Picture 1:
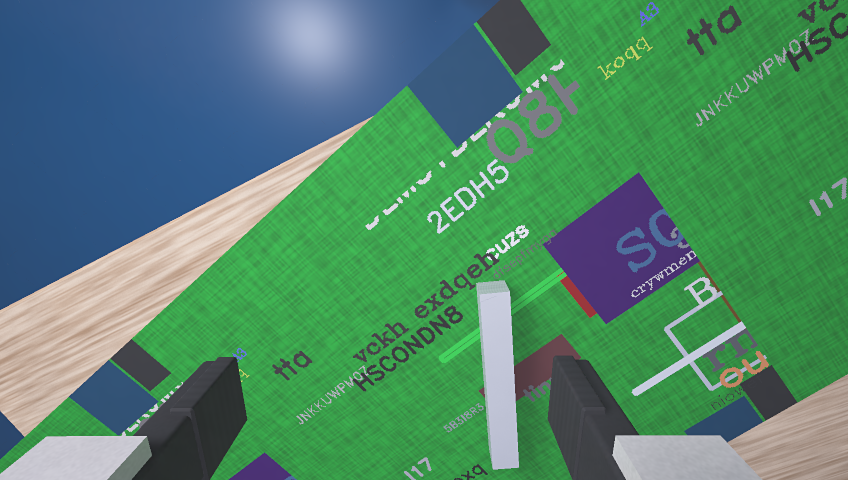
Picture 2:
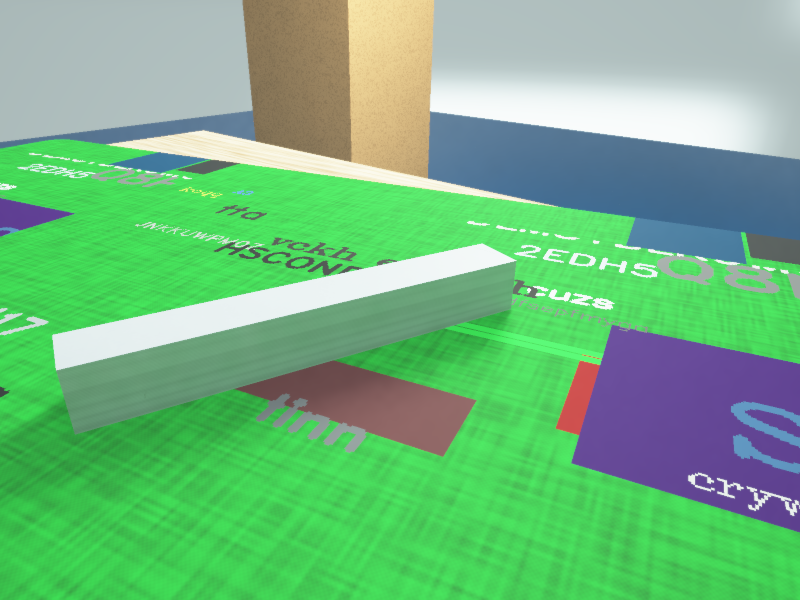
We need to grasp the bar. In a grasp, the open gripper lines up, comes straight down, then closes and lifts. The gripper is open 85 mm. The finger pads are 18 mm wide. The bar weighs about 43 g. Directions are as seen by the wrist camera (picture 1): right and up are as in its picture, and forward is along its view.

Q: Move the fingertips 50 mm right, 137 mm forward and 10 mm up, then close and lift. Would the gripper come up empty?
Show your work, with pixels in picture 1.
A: Open fingertips: [422, 290] and [557, 289]
Their height above the table: 13 mm
Way in: clear.
The fingers overlap it by 6 mm from their tips.
Width at the pads: 19 mm
Once gripped, the pads press on it head-on.
Weight: about 43 g
Center of mass: [498, 378], 65 mm horizontally from the middle of where it's gripped
The pads can hold that.
Answer: No
